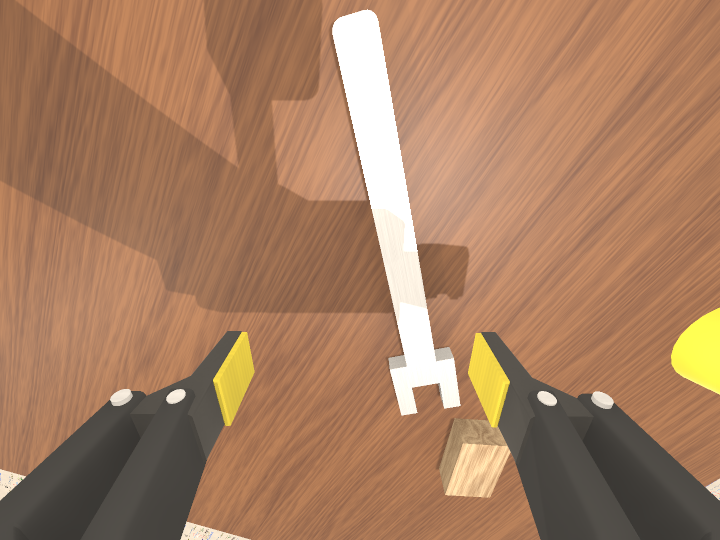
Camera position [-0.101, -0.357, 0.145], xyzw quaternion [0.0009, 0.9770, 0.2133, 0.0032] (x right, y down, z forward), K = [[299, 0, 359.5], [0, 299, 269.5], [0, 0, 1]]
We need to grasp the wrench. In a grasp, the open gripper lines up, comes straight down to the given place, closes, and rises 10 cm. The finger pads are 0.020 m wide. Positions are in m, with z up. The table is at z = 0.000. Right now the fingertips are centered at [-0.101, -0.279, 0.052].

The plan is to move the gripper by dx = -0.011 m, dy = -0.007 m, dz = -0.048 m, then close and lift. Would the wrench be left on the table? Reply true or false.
false

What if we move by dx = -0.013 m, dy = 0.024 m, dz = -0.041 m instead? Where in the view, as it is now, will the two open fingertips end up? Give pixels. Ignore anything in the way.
[306, 337] and [463, 338]

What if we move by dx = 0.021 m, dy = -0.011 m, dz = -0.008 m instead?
[201, 317] and [415, 318]

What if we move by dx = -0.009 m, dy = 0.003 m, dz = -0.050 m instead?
[299, 295] and [456, 296]

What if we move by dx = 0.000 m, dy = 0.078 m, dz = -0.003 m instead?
[277, 469] and [445, 470]

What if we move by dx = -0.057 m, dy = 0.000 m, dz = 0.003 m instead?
[397, 358] and [624, 359]

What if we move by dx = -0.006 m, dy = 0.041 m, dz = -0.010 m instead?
[284, 405] and [464, 407]

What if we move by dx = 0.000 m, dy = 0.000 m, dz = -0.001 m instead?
[252, 349] and [470, 350]
